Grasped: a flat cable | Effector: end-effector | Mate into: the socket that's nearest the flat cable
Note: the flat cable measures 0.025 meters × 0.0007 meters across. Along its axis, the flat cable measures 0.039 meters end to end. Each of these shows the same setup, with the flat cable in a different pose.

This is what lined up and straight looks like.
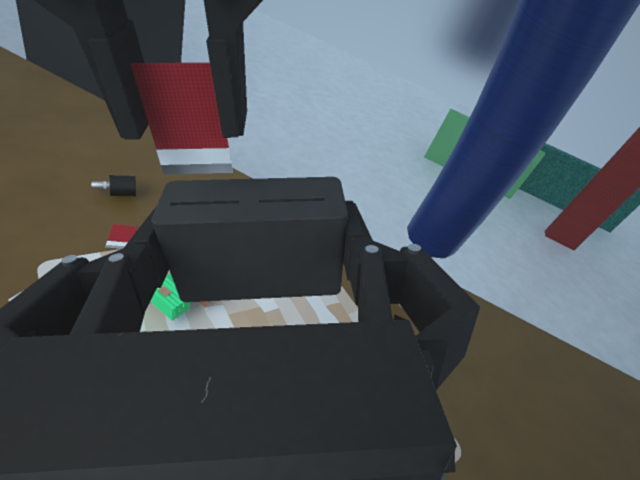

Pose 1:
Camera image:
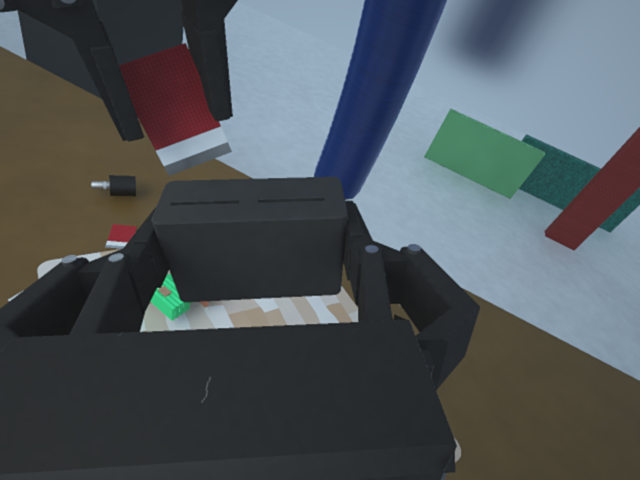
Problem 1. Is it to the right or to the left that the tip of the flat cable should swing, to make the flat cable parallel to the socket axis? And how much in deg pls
13° left
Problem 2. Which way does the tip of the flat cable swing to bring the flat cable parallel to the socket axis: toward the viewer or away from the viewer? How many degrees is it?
16° away
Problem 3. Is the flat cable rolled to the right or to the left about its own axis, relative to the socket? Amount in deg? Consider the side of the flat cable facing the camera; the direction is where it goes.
16° right
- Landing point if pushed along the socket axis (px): (207, 194)
